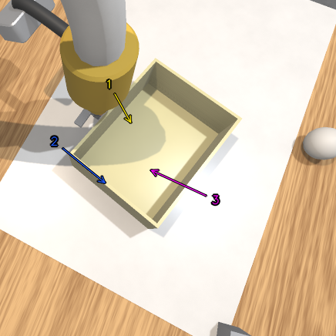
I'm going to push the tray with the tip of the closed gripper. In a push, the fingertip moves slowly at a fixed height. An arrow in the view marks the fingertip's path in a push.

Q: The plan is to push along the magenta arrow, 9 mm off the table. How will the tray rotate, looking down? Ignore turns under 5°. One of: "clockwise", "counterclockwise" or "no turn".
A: clockwise
